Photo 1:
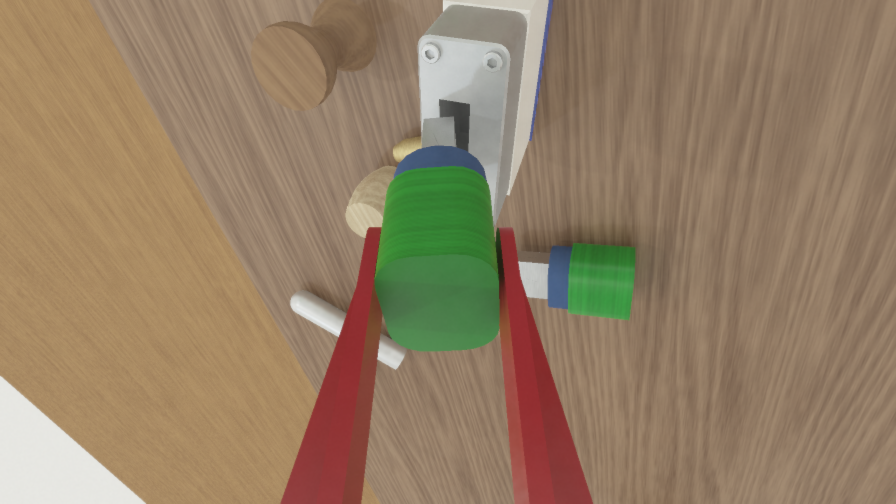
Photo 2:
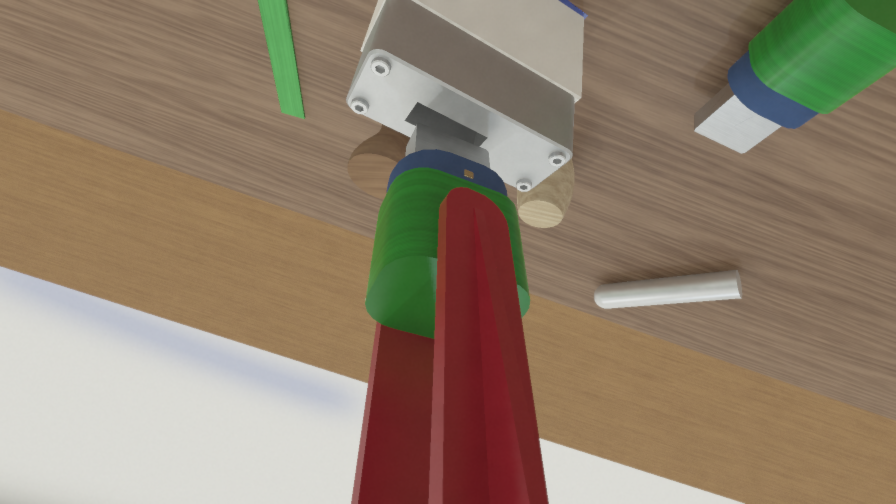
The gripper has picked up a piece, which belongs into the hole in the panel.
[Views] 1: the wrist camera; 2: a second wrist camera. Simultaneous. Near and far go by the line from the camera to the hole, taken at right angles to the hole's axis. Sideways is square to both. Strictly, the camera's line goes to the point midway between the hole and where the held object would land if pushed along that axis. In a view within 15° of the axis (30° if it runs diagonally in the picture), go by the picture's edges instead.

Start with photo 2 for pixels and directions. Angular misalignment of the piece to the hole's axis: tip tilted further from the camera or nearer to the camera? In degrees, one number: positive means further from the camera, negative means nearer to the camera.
+16
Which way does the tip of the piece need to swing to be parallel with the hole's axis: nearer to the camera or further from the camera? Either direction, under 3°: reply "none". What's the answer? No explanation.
Nearer
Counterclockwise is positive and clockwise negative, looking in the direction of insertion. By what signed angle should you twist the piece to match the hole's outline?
-5°
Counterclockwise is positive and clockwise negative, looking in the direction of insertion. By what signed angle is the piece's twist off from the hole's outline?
+5°
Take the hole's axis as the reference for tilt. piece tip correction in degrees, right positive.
6
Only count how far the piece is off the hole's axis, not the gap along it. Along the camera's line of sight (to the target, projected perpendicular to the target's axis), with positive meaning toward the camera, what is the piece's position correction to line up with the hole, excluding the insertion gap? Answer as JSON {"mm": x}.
{"mm": 4.1}
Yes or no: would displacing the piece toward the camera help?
Yes
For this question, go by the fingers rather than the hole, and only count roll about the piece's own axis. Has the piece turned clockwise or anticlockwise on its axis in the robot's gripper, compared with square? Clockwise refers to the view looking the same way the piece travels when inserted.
Anticlockwise
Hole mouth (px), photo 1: [454, 137]
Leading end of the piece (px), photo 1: [442, 149]
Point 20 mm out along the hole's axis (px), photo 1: [438, 166]
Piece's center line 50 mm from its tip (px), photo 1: [441, 240]
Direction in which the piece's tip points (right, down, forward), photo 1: [0.00, -0.72, 0.69]
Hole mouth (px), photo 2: [446, 129]
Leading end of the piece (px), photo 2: [447, 147]
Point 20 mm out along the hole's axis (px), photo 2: [437, 170]
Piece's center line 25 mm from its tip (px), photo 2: [447, 187]
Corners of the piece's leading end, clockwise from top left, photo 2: [418, 122], [486, 149], [474, 169], [408, 144]
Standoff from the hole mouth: 4.9 mm
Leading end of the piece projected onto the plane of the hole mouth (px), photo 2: [449, 137]
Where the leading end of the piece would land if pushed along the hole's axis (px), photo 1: [446, 143]
